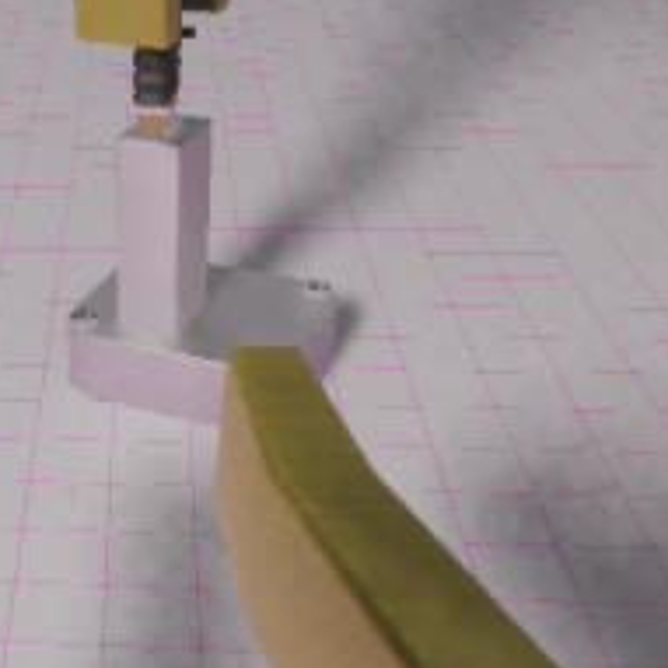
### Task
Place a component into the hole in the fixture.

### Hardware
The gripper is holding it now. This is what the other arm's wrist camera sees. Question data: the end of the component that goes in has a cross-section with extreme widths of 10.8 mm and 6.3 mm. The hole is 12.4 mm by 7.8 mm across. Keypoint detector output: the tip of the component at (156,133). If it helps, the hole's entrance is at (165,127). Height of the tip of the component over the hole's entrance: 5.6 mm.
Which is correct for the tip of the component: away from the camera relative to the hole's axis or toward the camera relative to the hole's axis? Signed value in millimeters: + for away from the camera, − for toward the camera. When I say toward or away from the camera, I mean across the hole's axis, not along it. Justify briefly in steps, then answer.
Leading end at (156,133), hole at (165,127)
Gap along the axis ≈ 5.6 mm
Pushed straight in, it lands at (156,161)
Its miss has a component of 33.5 px toward the camera
Scale that way ≈ 1.72 px/mm
Offset = 33.5 / 1.72 = 19.5 mm
Final answer: -19.5
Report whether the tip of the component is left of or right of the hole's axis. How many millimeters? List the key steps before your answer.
Leading end at (156,133), hole at (165,127)
Gap along the axis ≈ 5.6 mm
Pushed straight in, it lands at (156,161)
Its miss has a component of 8.5 px left
Scale that way ≈ 5.11 px/mm
Offset = 8.5 / 5.11 = 1.7 mm
Final answer: 1.7 mm left
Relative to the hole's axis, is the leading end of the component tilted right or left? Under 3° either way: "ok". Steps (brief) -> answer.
Leading end at (156,133)
10 mm back along its center line: (157,82)
If it were straight, that would be at (157,82)
The difference has a component of 0.0 px right
At about 5.42 px/mm, that's 0.0 / 5.42 = 0.0 mm
Its back end leans asin(0.0 / 10) = 0° that way
Final answer: ok
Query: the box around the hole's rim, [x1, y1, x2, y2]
[135, 116, 194, 139]
